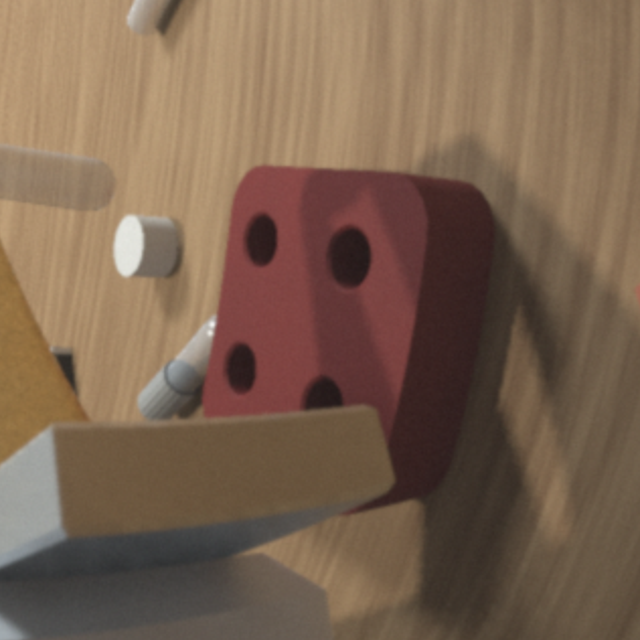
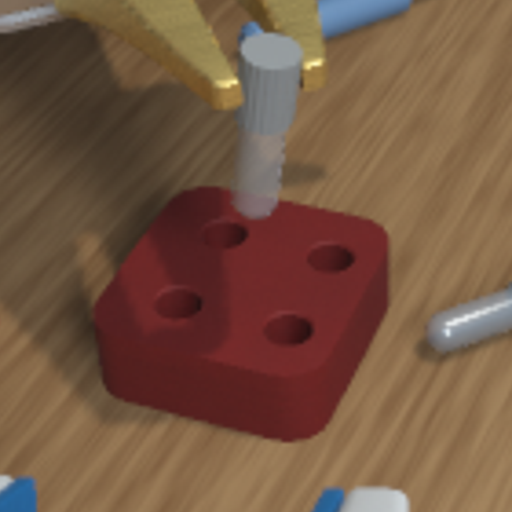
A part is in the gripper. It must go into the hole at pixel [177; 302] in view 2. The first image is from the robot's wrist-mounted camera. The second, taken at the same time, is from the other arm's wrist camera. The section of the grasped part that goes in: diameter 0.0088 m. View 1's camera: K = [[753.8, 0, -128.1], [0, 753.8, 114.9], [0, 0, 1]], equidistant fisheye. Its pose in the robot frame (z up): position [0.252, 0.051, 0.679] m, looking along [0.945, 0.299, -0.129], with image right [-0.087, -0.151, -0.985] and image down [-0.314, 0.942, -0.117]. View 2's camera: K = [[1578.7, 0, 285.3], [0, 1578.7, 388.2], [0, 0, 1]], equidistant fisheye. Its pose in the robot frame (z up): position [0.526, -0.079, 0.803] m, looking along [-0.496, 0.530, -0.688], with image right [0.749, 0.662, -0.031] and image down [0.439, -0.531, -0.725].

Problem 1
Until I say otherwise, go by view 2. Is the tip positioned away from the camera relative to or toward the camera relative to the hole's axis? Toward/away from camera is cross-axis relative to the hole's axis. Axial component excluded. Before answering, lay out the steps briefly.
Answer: View 2: tip at (252, 212), hole at (177, 302)
View 1: tip at (114, 188), hole at (347, 258)
Let g be the gap along the axis, d the offset away from view 2's camera, and s the offset to the right in view 2
s ≈ 16.4 mm
In view 2 it looks 15.5 mm out along the axis: 0.77 g + 0.64 d - 0.02 s = 15.5
In view 1 it looks -9.8 mm across the axis (down is positive): 0.94 d + 0.34 s = -9.8
Solving: g = 34.2 mm, d = -16.4 mm
Answer: toward
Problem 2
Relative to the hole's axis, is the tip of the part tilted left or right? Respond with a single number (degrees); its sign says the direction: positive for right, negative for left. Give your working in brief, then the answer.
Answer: Tip at (252, 212)
30 mm back along its center line: (266, 89)
If it were straight, that would be at (245, 79)
The difference has a component of 20.0 px right
At about 5.62 px/mm, that's 20.0 / 5.62 = 3.6 mm
Its rear end leans asin(3.6 / 30) = 7° that way, so its tip points left
Answer: -7
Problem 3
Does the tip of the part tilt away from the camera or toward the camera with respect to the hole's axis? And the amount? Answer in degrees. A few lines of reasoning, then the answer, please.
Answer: If it were straight, the part would be seen about 53° from end-on
It's seen about 48° from end-on
Its rear end leans 53 - 48 = 5° toward the camera, so its tip points away from the camera
Answer: 5° away
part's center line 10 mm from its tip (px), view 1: (57, 180)
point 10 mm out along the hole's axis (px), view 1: (304, 257)
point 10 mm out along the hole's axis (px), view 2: (174, 265)
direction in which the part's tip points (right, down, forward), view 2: [-0.10, 0.65, 0.75]
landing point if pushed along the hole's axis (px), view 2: (260, 347)
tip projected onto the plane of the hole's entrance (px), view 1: (274, 203)
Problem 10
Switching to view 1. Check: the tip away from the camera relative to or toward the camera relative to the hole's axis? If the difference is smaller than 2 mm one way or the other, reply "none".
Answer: away
